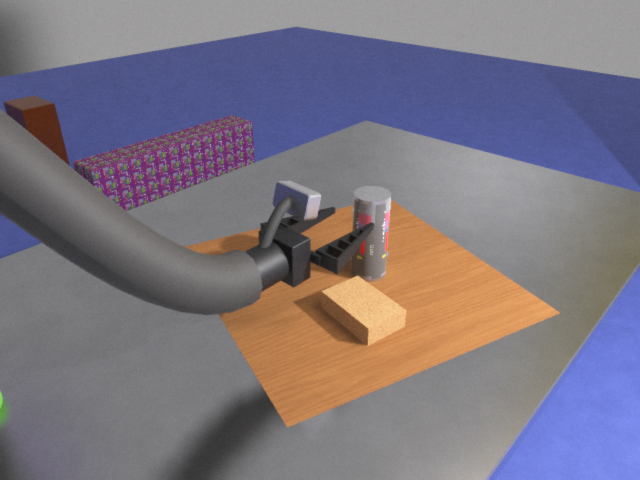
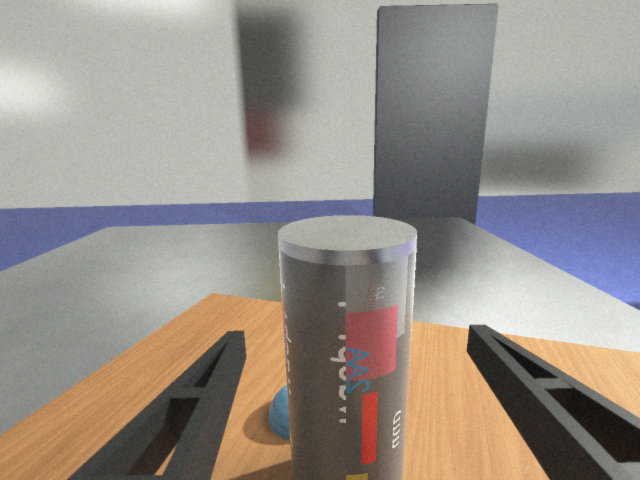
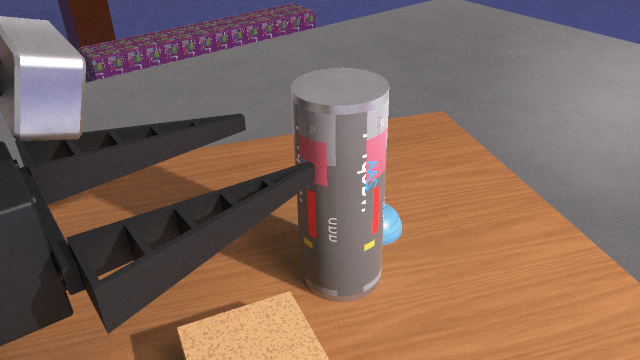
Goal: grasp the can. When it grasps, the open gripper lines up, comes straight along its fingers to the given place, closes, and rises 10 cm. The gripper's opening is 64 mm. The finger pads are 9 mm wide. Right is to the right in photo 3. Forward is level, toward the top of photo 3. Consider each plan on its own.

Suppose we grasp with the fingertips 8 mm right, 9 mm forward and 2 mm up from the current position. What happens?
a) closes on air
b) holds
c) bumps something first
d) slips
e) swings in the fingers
a

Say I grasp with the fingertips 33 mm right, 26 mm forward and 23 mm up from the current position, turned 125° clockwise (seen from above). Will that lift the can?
Yes

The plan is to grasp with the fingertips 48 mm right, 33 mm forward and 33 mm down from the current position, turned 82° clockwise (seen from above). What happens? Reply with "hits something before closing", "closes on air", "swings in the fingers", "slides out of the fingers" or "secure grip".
hits something before closing

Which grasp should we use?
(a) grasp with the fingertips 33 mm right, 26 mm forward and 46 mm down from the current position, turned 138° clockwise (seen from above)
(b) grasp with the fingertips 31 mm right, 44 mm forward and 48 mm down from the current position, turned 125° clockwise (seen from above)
(a)

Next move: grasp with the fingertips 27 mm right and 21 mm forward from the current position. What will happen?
It's held firmly, and lifts cleanly.

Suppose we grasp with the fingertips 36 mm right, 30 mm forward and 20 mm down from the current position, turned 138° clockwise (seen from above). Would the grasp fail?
No.
